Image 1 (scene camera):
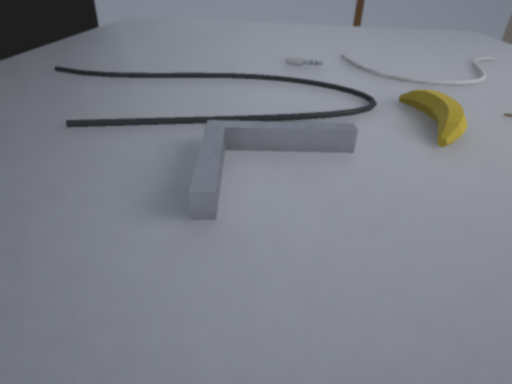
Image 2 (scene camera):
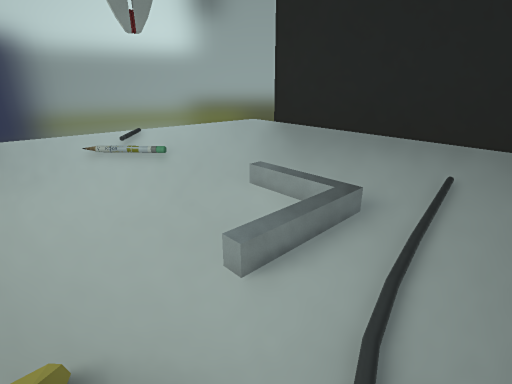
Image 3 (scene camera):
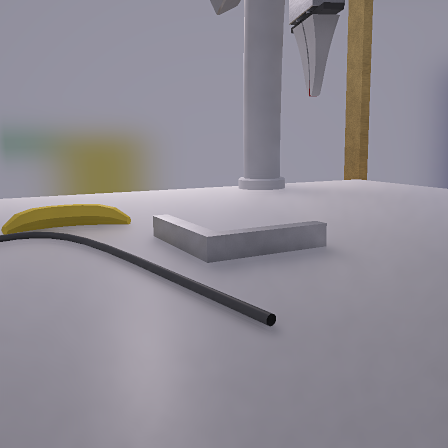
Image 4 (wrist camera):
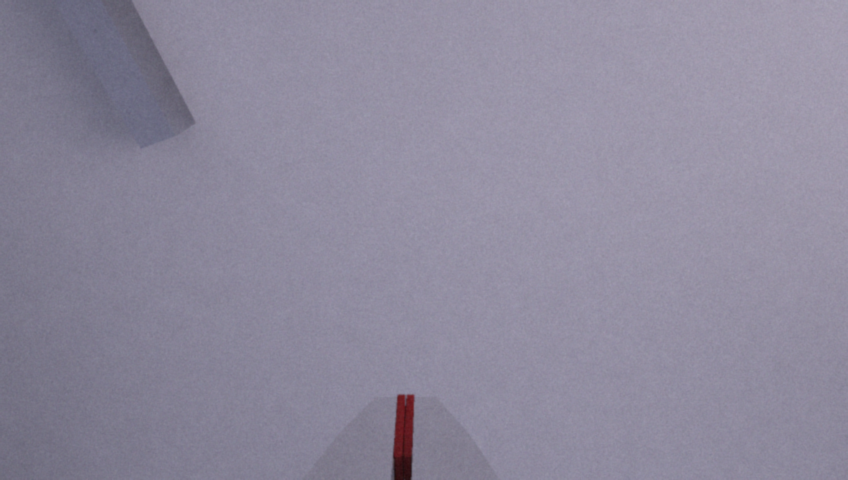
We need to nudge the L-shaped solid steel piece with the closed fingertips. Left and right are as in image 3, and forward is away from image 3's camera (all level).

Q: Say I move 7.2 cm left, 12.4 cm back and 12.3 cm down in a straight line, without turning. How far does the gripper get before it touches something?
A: About 17.8 cm
